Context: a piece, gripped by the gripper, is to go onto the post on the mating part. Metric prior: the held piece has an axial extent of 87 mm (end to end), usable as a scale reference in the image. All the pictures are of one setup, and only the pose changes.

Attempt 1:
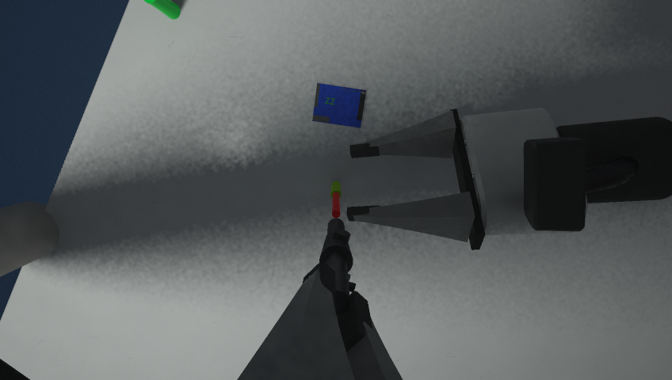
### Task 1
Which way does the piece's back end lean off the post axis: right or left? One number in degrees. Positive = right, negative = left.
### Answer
0
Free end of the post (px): [336, 214]
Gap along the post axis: 25.1 mm

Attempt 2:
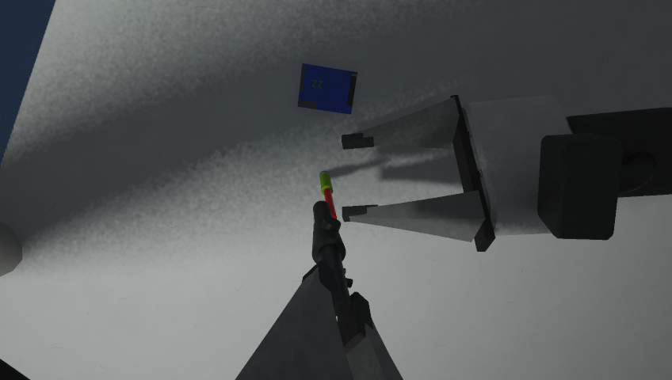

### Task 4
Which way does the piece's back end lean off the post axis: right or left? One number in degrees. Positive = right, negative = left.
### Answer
1
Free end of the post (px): [332, 218]
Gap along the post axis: 0.8 mm

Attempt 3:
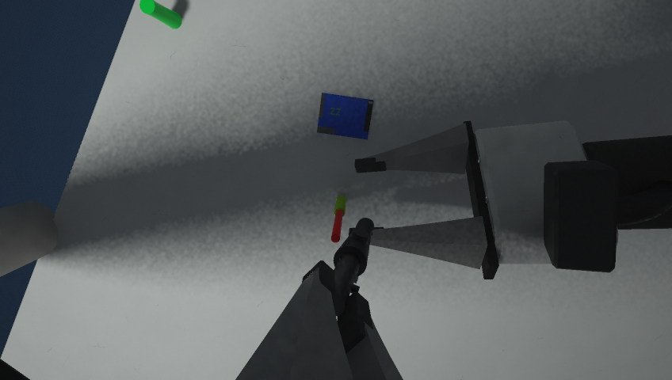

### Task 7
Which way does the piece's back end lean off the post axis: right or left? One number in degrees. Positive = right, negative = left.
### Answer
-10
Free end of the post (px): [335, 238]
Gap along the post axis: 7.9 mm

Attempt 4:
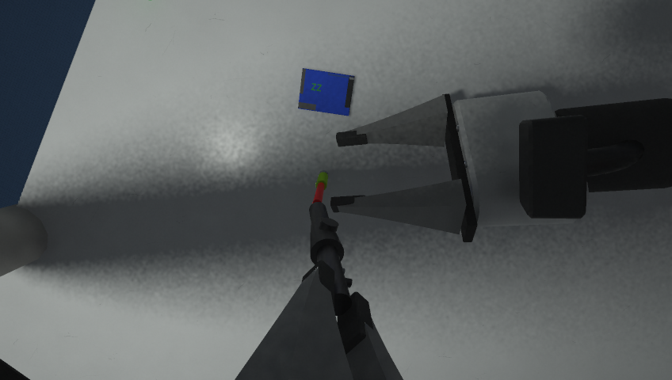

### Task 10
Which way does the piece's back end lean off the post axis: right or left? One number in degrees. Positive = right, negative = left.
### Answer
10
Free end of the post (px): [316, 204]

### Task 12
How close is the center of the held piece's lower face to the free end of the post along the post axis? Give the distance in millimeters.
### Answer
Hard to tell from this far: roughly 0 to 15 mm. A closer look would help.

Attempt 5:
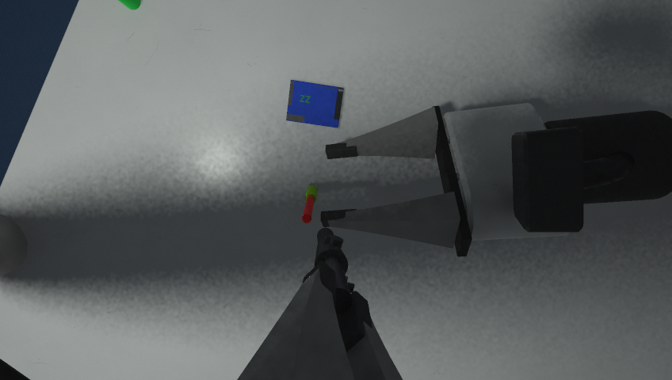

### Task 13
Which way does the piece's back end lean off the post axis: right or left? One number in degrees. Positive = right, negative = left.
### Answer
3
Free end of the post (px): [306, 219]
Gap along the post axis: 1.1 mm
